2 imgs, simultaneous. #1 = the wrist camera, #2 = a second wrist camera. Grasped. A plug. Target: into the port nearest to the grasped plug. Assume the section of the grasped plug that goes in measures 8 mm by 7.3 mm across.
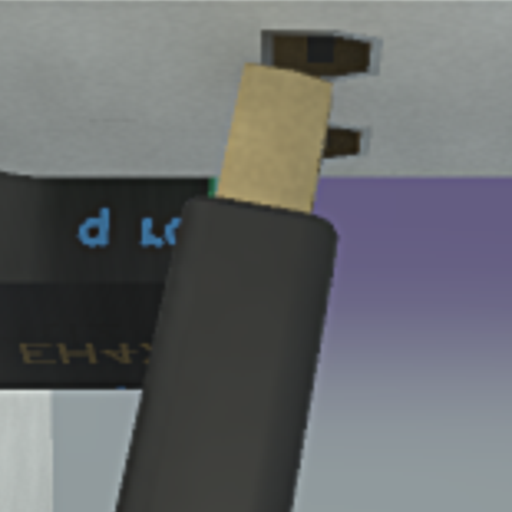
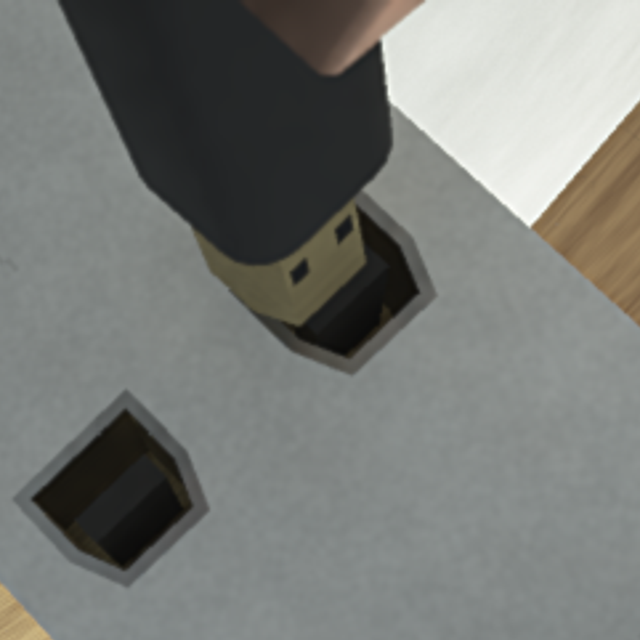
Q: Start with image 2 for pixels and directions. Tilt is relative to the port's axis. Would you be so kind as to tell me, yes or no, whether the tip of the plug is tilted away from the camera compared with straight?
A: No
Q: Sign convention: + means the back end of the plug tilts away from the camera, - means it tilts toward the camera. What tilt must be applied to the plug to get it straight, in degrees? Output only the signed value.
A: -7
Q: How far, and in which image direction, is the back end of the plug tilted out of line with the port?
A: 7° to the left
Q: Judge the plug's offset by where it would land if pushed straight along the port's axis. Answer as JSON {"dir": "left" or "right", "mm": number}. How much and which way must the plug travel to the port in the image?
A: {"dir": "right", "mm": 3.0}
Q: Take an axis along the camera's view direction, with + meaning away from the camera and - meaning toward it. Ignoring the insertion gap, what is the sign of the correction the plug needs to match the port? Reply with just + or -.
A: -
